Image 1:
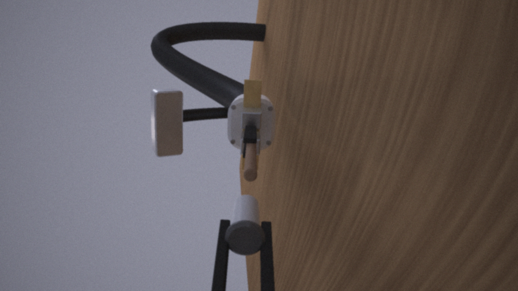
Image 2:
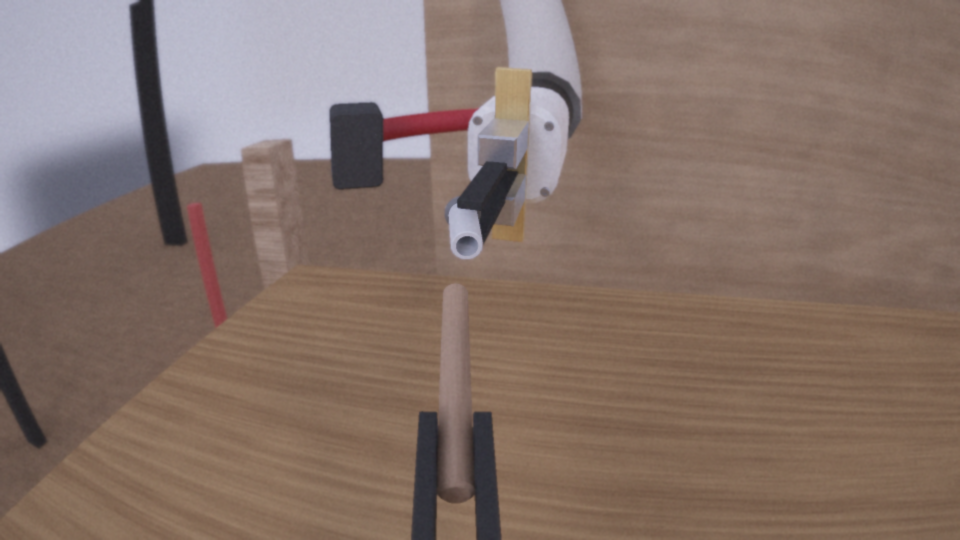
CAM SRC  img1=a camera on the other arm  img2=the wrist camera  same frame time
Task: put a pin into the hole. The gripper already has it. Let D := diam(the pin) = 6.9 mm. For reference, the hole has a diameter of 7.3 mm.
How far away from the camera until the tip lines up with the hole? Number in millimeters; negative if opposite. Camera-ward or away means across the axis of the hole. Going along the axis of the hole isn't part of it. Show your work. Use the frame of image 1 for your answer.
Image 1: tip at (250, 175), hole at (246, 205)
Image 2: tip at (455, 292), hole at (467, 246)
Let g be the gap along the axis, d the offset away from image 1's camera, and s the offset to the right in image 1
s ≈ 1.4 mm
In image 1 it looks 15.0 mm out along the axis: 0.41 g - 0.91 d + 0.01 s = 15.0
In image 2 it looks 12.4 mm out along the axis: 0.46 g + 0.12 d + 0.88 s = 12.4
Solving: g = 25.6 mm, d = -4.9 mm
=> +4.9

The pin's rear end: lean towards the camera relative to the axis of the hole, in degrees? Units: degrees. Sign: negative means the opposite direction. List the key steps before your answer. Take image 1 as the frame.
Tip at (250, 175)
50 mm back along its center line: (251, 149)
If it were straight, that would be at (250, 152)
The difference has a component of 3.3 px nearer to the camera
At about 1.45 px/mm, that's 3.3 / 1.45 = 2.3 mm
Its rear end leans asin(2.3 / 50) = 3° that way, so its tip points further from the camera
=> +3
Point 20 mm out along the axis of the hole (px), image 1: (247, 188)
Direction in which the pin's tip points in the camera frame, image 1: [0.02, 0.26, -0.97]
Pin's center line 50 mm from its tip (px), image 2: (455, 424)
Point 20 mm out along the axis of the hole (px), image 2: (471, 277)
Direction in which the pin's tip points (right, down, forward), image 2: [-0.04, -0.50, 0.87]
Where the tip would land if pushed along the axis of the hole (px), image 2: (452, 250)
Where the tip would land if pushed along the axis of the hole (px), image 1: (250, 195)
